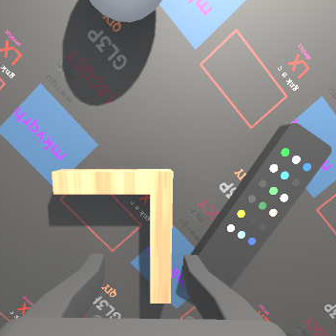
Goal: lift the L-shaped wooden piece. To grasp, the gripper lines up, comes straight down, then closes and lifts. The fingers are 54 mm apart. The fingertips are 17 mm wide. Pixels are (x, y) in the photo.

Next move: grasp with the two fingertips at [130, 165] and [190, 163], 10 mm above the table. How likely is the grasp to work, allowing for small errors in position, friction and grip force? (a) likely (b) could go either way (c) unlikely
c
